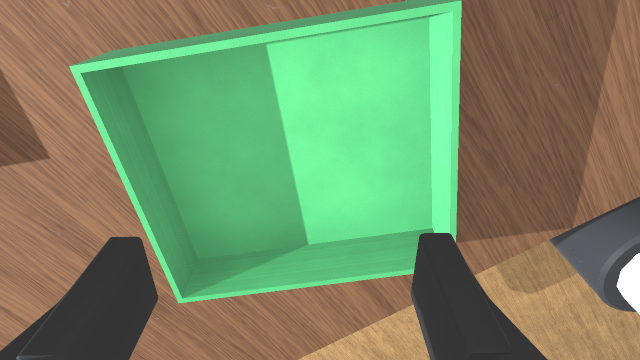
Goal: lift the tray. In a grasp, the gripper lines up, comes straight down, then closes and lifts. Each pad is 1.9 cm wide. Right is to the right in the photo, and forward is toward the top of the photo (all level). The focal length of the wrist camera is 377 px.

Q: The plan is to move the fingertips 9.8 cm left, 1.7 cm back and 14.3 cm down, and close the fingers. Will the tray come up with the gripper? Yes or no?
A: Yes

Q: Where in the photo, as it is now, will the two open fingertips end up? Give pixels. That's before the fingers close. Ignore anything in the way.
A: [85, 133] and [199, 132]
